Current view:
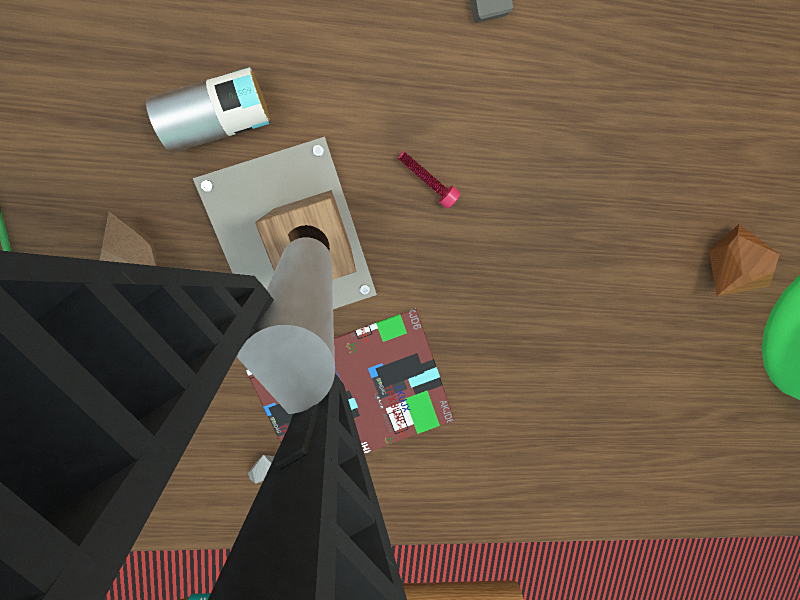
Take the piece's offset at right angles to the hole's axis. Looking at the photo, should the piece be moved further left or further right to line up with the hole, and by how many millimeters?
Further left, 1.1 mm
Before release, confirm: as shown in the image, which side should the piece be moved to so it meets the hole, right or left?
Left
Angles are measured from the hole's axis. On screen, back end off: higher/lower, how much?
Lower, 2°
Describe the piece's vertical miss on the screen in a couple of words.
Too far down
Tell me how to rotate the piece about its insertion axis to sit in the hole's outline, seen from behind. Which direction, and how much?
Clockwise, 18 degrees
